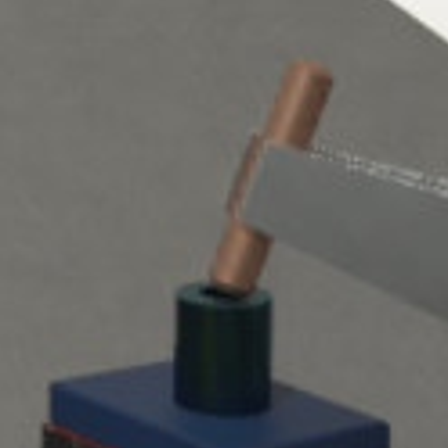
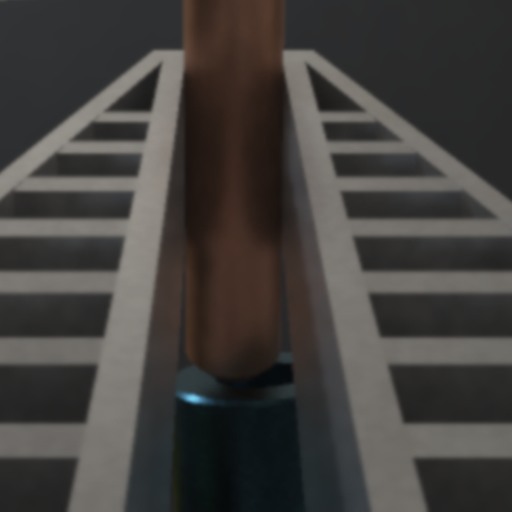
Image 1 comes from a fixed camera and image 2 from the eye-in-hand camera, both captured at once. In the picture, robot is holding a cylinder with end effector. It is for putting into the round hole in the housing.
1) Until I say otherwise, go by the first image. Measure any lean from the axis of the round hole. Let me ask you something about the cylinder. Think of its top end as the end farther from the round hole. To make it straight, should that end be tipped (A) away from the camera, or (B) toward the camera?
B
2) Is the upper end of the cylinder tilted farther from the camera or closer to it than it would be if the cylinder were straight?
farther
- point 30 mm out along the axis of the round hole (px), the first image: (227, 153)
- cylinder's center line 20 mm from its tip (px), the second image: (233, 186)
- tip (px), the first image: (228, 290)
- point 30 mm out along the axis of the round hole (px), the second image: (245, 86)
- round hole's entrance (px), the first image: (224, 293)
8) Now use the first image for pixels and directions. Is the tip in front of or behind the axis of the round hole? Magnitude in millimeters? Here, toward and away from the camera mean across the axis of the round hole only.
3.0 mm in front
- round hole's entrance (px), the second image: (263, 374)
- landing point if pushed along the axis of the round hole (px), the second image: (234, 376)
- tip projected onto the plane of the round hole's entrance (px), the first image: (227, 297)
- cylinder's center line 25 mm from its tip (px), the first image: (270, 179)
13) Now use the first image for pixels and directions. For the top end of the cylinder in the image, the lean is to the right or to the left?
right
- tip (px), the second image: (233, 363)
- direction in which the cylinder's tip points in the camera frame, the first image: [-0.35, 0.94, 0.00]
